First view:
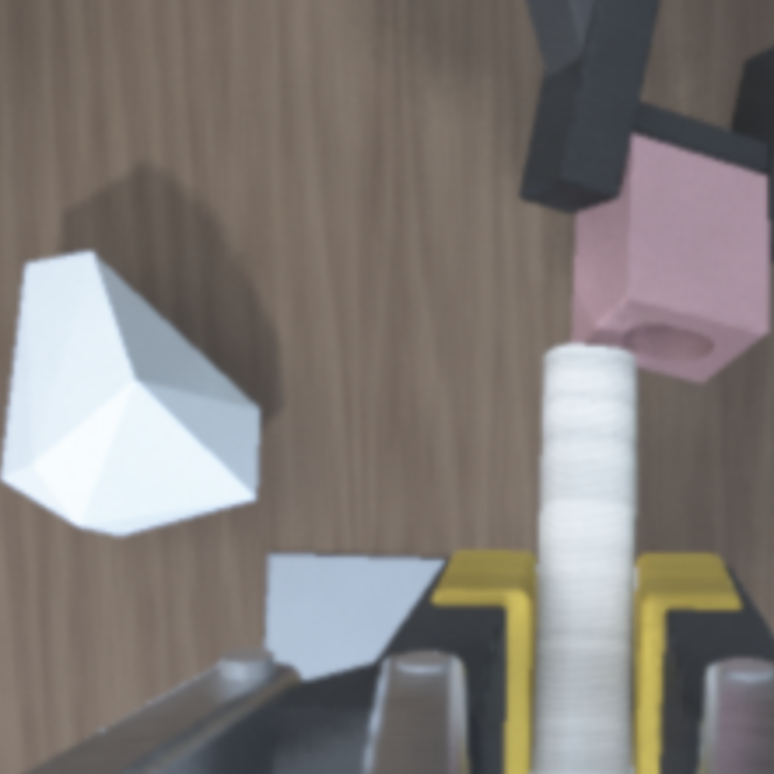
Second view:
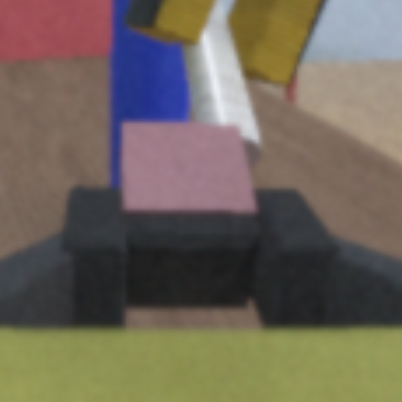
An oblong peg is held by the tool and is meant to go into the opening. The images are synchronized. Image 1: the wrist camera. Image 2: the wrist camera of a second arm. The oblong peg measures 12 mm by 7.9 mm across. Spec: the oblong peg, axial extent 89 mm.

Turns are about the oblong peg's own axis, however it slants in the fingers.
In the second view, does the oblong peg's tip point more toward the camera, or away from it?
Toward
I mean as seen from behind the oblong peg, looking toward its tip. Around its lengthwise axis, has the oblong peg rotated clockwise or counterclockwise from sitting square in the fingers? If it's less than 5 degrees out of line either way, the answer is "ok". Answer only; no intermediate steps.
Clockwise
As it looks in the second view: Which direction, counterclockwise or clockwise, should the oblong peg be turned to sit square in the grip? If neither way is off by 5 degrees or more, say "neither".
Clockwise
